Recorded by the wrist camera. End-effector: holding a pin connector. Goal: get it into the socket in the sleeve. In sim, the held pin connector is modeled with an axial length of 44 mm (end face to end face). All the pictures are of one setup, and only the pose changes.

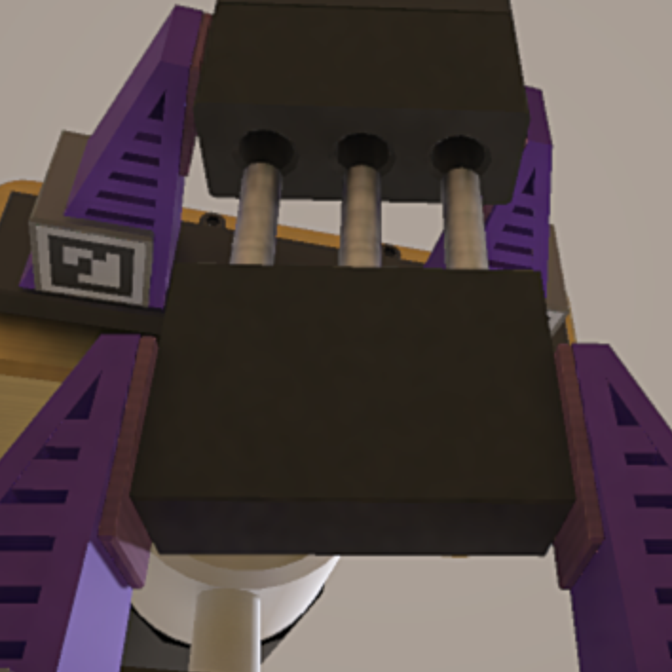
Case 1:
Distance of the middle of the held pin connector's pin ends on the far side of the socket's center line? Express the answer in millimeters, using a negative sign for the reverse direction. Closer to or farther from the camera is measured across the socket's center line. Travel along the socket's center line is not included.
0.0
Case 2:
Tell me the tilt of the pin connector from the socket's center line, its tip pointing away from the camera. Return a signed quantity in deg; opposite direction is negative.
0
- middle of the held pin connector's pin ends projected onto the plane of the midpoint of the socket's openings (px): (362, 157)
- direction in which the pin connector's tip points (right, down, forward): [-0.01, -0.79, 0.62]

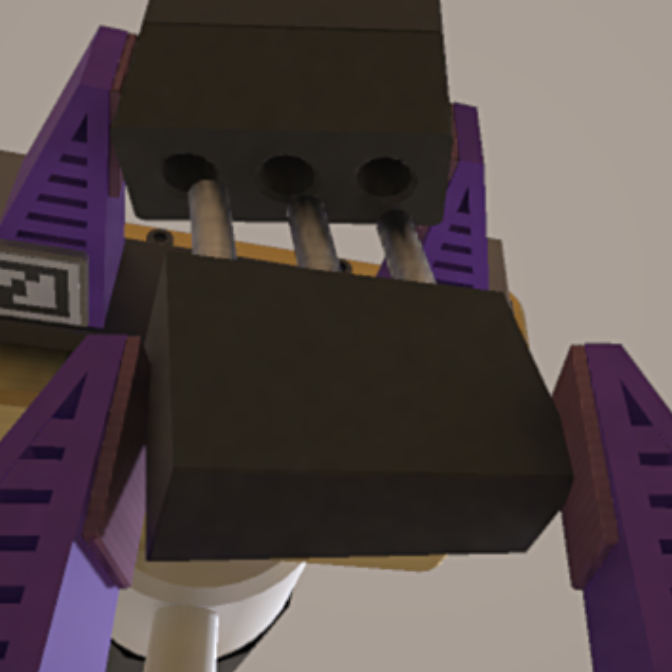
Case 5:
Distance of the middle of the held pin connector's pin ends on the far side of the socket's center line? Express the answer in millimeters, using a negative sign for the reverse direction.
+2.7
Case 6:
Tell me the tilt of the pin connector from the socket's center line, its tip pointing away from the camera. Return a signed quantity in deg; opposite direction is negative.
+10
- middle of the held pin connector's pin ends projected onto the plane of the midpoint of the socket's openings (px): (306, 196)
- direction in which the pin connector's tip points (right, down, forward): [-0.22, -0.67, 0.70]
